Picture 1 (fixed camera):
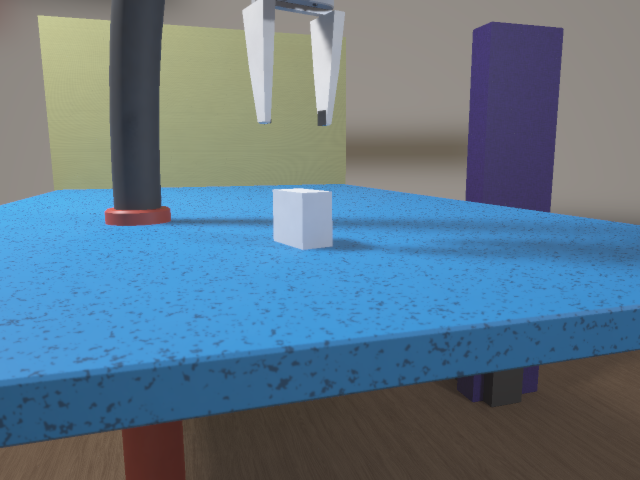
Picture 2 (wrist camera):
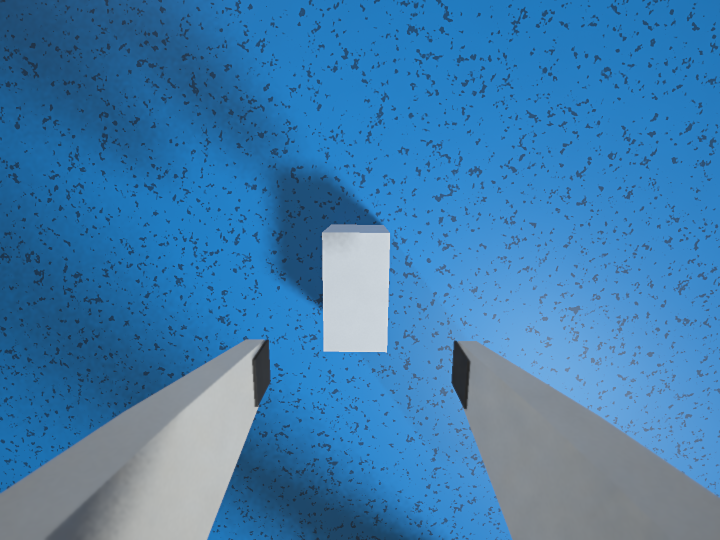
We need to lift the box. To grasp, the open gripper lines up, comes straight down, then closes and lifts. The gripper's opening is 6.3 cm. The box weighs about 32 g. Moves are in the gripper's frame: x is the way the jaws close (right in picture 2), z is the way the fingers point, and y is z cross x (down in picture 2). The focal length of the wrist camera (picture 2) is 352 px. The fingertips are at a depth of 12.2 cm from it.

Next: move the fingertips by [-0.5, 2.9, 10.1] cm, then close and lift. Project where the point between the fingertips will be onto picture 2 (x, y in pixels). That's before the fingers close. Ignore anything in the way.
[352, 332]

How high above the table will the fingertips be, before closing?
2.3 cm

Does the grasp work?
Yes

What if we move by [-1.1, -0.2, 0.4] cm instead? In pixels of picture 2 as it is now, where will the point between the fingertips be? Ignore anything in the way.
[330, 349]

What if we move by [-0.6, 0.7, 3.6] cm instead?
[346, 338]

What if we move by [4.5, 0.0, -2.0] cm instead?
[514, 392]

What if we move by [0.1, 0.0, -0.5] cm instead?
[362, 367]

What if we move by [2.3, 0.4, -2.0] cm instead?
[438, 406]

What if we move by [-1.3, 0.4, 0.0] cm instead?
[324, 370]

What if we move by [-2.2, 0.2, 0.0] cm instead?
[298, 366]

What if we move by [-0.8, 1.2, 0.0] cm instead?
[338, 393]
